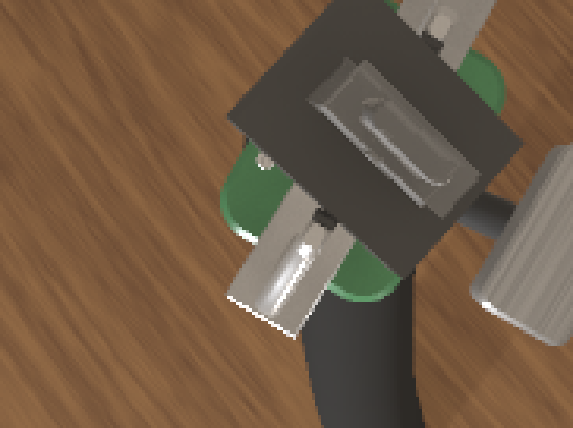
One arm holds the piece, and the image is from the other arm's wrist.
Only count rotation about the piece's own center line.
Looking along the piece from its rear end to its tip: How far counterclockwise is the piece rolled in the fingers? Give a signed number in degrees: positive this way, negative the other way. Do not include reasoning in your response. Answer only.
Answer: 12
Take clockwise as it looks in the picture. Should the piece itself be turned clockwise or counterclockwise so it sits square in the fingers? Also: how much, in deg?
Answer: counterclockwise, 12 degrees
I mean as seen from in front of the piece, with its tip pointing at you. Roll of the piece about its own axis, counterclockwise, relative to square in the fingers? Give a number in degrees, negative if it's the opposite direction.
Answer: -12
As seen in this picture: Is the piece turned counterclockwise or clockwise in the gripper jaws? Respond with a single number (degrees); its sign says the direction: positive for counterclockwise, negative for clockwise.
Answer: -12
